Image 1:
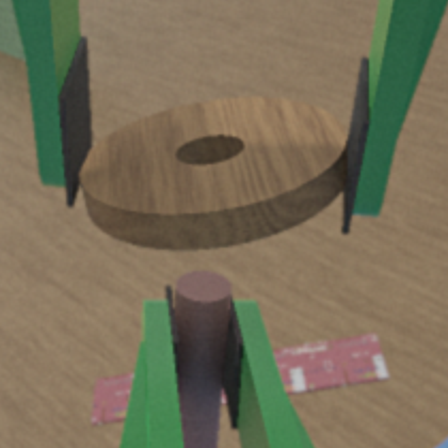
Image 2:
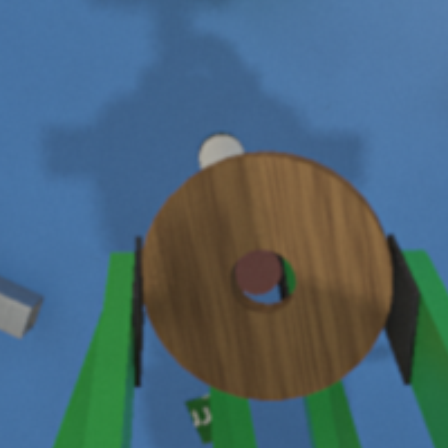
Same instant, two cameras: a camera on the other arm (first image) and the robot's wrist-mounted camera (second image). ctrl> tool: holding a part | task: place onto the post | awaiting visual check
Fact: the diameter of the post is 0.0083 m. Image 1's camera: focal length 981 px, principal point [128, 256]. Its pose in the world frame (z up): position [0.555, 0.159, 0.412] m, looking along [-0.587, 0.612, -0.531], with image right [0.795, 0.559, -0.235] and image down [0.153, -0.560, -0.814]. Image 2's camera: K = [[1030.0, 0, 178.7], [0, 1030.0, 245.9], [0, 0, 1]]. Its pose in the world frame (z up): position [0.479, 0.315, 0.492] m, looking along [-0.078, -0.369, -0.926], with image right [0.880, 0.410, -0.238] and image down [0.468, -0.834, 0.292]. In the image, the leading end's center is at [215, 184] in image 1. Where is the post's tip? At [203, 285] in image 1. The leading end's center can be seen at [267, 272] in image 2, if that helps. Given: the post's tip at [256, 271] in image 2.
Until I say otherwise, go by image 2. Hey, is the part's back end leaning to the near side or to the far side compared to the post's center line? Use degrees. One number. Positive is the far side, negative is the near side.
-4

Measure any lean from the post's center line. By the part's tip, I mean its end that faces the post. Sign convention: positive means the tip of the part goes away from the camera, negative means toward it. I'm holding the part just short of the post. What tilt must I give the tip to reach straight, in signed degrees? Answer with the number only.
-4

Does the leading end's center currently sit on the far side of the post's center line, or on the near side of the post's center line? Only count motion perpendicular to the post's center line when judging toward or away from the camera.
Near side

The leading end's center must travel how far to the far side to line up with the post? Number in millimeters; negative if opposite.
3.6

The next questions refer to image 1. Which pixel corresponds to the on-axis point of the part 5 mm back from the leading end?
[210, 152]

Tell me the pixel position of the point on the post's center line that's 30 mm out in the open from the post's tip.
[216, 97]

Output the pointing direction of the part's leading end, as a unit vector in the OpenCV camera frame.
[0.18, 0.86, 0.49]

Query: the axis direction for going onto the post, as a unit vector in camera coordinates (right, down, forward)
[-0.02, 0.85, 0.53]

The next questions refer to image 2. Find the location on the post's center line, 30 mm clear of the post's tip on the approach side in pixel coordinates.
[273, 328]

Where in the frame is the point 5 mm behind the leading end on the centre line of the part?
[263, 280]

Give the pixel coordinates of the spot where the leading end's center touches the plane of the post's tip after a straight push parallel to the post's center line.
[259, 248]

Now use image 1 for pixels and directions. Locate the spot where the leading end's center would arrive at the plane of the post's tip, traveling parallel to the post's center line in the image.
[208, 271]

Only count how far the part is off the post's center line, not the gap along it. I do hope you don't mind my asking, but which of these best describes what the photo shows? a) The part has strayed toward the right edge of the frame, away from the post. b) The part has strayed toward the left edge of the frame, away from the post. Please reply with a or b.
a

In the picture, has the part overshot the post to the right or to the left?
It has overshot to the right.
